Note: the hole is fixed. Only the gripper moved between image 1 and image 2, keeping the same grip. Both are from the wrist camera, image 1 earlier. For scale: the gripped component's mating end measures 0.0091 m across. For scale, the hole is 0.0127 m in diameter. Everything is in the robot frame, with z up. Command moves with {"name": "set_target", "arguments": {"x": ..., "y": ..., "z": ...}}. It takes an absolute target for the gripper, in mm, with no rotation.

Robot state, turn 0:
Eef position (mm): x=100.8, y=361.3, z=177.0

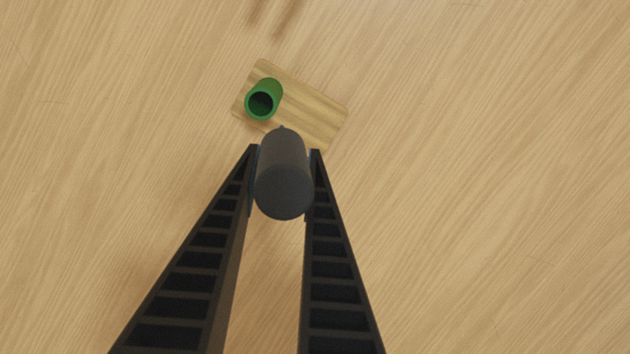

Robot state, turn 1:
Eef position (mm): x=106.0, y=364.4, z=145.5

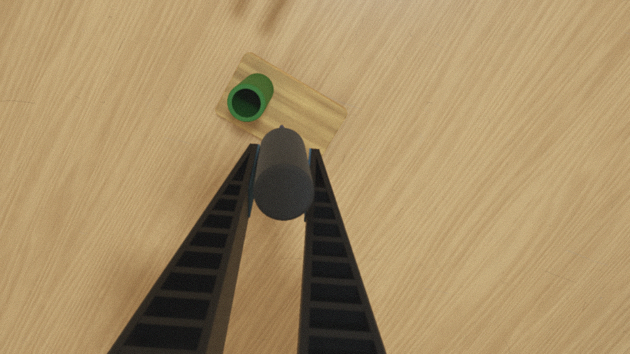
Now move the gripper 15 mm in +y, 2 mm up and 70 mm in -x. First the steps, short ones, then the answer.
Now at x=106.0, y=364.4, z=145.5
Move by x=-70.0, y=15.0, z=2.0
x: 106.0 - 70.0 = 36.0
y: 364.4 + 15.0 = 379.4
z: 145.5 + 2.0 = 147.5
So: {"name": "set_target", "arguments": {"x": 36.0, "y": 379.4, "z": 147.5}}
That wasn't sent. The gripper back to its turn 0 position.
{"name": "set_target", "arguments": {"x": 100.8, "y": 361.3, "z": 177.0}}
